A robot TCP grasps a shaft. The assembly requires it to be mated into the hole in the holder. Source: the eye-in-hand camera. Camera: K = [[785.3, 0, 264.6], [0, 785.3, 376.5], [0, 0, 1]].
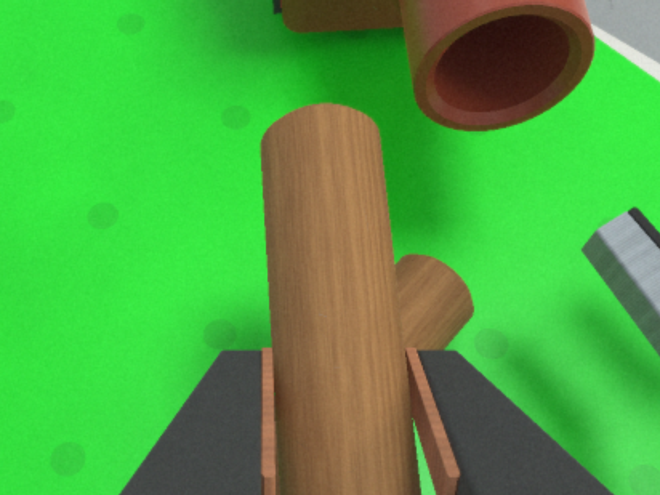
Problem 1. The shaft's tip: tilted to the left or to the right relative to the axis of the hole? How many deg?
Right, 0.9 deg
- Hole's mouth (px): (502, 74)

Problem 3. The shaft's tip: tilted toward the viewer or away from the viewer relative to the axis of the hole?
Toward

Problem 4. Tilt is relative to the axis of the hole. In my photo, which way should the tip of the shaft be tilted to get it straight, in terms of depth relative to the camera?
Away from the camera
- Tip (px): (319, 135)

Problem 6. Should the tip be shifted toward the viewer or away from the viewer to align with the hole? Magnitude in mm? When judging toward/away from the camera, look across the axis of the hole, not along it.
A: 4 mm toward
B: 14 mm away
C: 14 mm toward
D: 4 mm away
B

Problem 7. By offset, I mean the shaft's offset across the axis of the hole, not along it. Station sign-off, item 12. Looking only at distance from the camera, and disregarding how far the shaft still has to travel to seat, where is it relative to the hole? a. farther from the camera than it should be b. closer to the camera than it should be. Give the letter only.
b
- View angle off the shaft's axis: 54.4 deg
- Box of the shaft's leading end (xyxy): [270, 103, 368, 164]
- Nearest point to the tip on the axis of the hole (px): (515, 137)
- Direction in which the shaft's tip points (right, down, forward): [-0.05, -0.94, 0.32]
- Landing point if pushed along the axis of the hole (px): (312, 71)
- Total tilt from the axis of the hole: 2.9 deg
